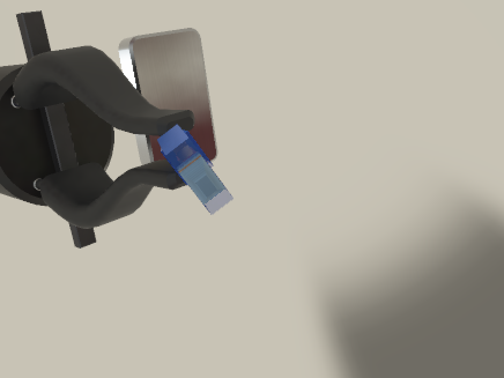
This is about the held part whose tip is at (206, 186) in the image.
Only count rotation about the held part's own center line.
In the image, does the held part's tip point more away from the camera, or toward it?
Toward
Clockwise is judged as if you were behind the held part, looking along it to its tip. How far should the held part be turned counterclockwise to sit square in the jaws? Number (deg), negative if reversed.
27
